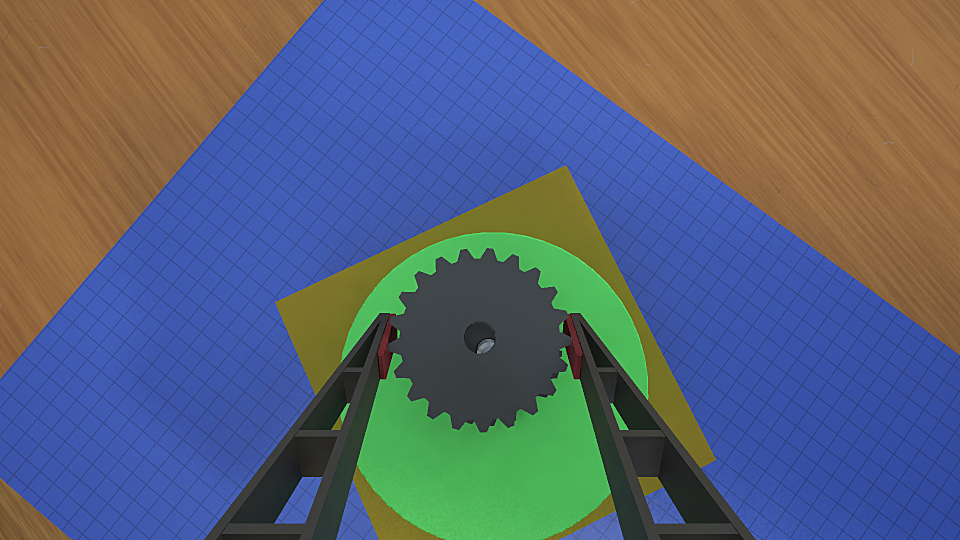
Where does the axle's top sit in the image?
(489, 355)
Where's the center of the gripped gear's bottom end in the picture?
(479, 338)
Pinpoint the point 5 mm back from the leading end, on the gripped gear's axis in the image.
(479, 337)
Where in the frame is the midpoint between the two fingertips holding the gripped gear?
(479, 324)
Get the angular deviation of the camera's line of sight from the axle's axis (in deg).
3.8
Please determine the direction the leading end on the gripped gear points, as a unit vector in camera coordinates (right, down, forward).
[-0.02, 0.17, 0.99]
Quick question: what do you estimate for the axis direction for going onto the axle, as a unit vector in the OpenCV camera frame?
[0.00, 0.10, 0.99]
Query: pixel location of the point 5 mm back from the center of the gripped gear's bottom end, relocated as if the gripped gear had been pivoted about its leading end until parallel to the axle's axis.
(479, 339)
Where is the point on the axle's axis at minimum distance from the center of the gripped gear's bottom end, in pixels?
(490, 356)
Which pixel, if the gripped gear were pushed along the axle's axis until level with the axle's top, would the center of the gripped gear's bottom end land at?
(479, 338)
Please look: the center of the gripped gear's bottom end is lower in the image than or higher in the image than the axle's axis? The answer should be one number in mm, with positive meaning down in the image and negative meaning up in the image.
-5
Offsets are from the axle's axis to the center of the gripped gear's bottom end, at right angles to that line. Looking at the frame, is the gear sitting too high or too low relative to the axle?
Too high
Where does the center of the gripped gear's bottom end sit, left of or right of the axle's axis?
Left
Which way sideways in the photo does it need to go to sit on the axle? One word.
right
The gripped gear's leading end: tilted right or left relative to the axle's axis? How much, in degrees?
1.1° left
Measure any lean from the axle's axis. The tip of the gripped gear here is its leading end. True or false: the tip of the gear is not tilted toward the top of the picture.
True
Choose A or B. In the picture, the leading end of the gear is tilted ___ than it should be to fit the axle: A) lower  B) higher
A
